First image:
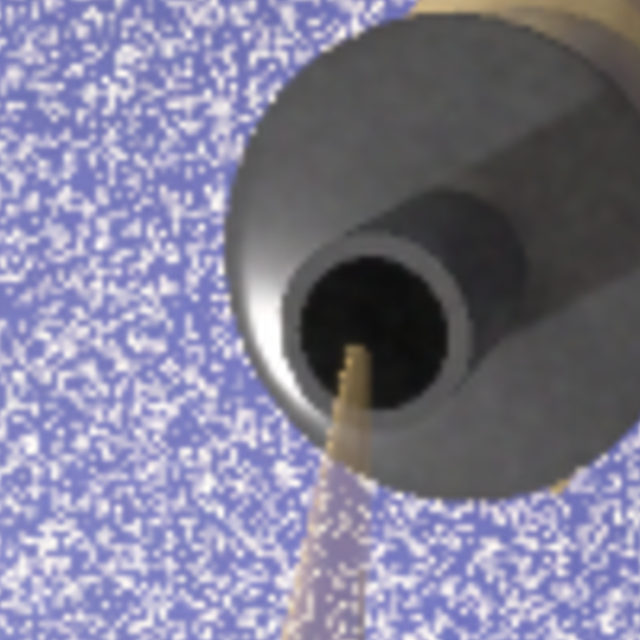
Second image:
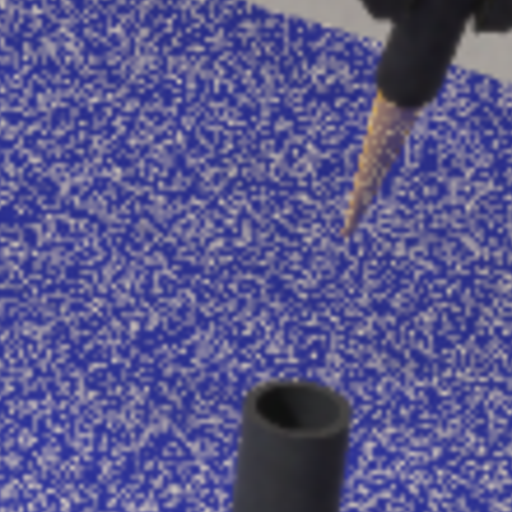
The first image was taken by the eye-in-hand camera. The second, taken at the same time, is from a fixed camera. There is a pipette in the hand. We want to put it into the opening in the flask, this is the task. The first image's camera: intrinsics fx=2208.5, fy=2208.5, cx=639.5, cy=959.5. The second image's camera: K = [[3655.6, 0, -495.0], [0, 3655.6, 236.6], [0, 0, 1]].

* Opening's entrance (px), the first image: x=373, y=334
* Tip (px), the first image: x=358, y=354
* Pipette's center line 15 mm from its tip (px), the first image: x=343, y=484
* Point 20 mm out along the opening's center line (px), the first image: x=331, y=368
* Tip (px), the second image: x=346, y=234
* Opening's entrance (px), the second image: x=297, y=408
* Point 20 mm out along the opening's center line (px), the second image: x=310, y=305
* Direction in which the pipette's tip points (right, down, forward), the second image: [0.01, 0.49, 0.87]
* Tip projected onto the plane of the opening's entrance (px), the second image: x=324, y=399
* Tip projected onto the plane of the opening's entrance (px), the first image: x=423, y=301

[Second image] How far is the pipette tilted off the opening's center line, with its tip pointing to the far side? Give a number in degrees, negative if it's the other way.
29

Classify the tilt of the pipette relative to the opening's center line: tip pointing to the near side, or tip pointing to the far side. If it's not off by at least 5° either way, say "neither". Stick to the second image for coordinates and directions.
Far side

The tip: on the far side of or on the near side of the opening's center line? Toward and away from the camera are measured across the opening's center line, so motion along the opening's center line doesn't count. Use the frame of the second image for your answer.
Far side

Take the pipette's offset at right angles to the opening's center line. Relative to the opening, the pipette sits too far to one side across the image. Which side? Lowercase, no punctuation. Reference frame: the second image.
right

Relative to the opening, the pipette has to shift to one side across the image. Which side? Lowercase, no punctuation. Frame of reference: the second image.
left

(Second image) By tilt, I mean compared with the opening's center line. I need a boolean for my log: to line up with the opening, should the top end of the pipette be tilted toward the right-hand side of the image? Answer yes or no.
no

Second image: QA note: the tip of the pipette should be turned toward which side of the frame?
Right
